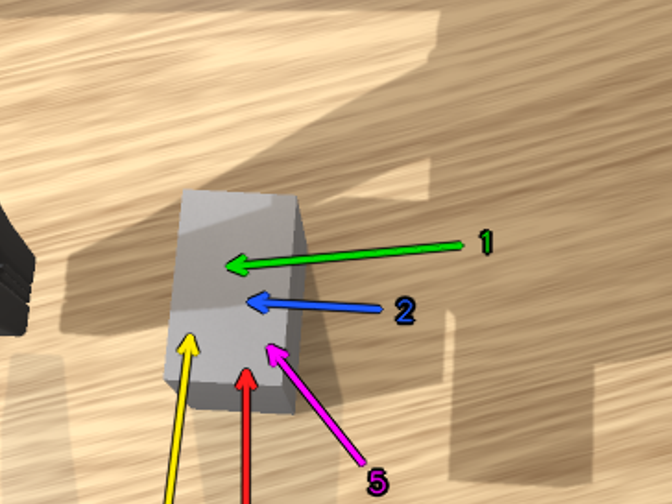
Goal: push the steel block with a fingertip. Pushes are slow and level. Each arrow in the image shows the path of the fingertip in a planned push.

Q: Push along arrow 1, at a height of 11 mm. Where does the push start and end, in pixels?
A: From (460, 245) to (229, 266)

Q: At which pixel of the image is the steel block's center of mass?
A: (241, 307)

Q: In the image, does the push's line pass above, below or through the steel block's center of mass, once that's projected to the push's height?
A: Above it

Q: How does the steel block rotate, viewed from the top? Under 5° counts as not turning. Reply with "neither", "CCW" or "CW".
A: CCW
